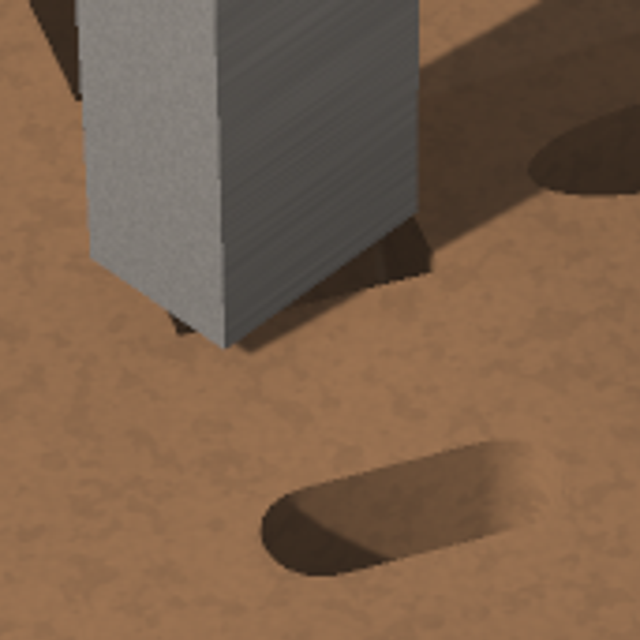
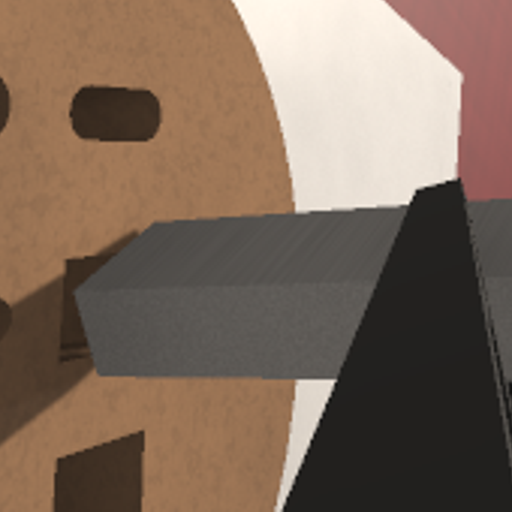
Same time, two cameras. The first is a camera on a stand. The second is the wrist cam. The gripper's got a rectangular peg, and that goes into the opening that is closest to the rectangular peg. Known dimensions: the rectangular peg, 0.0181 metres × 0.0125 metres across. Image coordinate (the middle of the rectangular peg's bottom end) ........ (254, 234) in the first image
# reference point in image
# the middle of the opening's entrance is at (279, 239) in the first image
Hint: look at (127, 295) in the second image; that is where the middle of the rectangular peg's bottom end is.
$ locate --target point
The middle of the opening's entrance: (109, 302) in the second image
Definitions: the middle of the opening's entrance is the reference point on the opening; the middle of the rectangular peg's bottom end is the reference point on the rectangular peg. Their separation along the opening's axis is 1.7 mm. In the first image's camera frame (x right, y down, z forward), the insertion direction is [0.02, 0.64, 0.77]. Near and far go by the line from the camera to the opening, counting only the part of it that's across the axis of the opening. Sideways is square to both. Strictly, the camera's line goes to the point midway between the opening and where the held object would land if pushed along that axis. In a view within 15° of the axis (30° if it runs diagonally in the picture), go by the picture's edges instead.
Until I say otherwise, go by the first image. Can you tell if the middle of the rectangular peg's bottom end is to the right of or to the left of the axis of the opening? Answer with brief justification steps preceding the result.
Tip at (254, 234), opening at (279, 239)
Gap along the axis ≈ 1.7 mm
Pushed straight in, it lands at (254, 253)
Its miss has a component of 24.9 px left
Scale that way ≈ 15.05 px/mm
Offset = 24.9 / 15.05 = 1.7 mm
Answer: Left
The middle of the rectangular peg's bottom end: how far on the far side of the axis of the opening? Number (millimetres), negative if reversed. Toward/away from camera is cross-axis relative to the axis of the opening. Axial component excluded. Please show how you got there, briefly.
The first image: tip at (254, 234), opening at (279, 239)
The second image: tip at (127, 295), opening at (109, 302)
Let g be the gap along the axis, d the offset away from the first image's camera, and s the offset to the right in the first image
s ≈ -1.7 mm
In the first image it looks 0.4 mm out along the axis: 0.73 g + 0.69 d = 0.4
In the second image it looks -0.9 mm across the axis (down is positive): 0.97 d - 0.22 s = -0.9
Solving: g = 1.8 mm, d = -1.3 mm
Answer: -1.3
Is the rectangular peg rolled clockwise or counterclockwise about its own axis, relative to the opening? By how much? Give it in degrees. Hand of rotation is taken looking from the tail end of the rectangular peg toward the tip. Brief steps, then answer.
Across its tip, its midline runs from (157, 303) to (349, 167)
Matched to the opening, that would run from (124, 267) to (382, 202)
So it's rolled about 26° counterclockwise
Answer: 26 degrees counterclockwise
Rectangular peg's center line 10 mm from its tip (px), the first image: (251, 121)
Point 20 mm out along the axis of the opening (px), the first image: (275, 9)
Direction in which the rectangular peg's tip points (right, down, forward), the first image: [0.02, 0.64, 0.77]
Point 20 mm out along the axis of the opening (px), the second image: (220, 299)
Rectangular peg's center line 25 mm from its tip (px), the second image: (269, 290)
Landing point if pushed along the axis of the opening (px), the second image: (118, 295)
